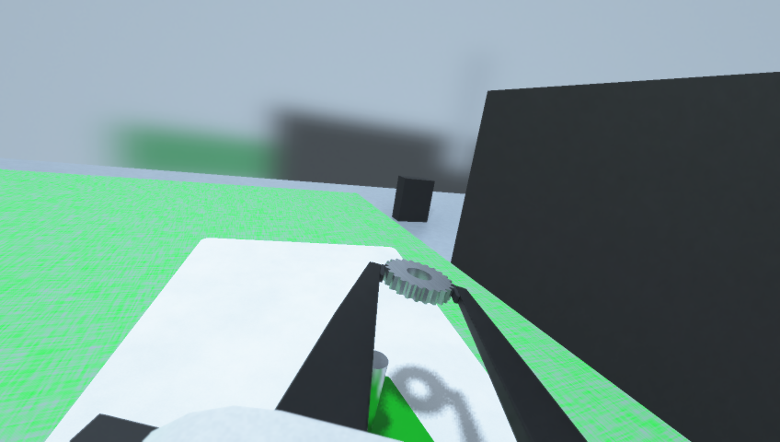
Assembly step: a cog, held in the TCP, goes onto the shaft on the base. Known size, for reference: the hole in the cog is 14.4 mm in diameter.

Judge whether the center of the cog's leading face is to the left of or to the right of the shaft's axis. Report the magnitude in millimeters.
Right, 11 mm
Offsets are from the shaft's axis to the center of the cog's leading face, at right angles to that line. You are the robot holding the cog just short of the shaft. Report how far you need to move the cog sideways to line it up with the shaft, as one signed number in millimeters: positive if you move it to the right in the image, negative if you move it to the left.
-11 mm
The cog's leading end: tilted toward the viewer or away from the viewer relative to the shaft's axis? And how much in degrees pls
Toward, 1°
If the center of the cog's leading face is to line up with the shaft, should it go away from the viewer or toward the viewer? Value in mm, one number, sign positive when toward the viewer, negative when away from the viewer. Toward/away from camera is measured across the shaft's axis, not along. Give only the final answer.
+26
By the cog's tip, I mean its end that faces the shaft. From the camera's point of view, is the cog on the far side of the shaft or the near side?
The far side
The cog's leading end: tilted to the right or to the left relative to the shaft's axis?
Left
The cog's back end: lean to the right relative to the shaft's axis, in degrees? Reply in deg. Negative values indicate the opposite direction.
+4
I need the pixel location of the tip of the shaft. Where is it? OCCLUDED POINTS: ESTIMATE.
(374, 359)
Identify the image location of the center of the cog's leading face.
(415, 286)
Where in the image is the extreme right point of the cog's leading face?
(446, 296)
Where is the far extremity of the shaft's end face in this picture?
(377, 350)
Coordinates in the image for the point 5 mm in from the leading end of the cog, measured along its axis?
(418, 277)
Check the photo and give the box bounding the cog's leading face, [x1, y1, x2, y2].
[384, 271, 446, 303]
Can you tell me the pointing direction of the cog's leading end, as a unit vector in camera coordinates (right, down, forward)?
[-0.29, 0.94, 0.19]
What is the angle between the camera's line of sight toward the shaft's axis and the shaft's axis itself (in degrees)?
54°
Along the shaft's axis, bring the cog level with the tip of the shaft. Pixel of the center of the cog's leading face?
(402, 335)
